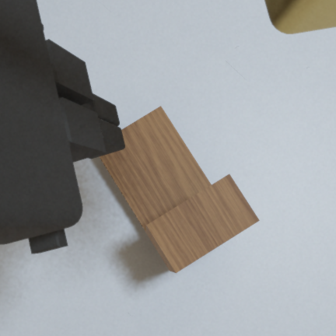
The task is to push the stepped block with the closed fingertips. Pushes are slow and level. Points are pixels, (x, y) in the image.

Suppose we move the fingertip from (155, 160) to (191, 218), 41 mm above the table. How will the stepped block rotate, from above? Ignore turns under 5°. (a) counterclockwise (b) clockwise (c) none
c
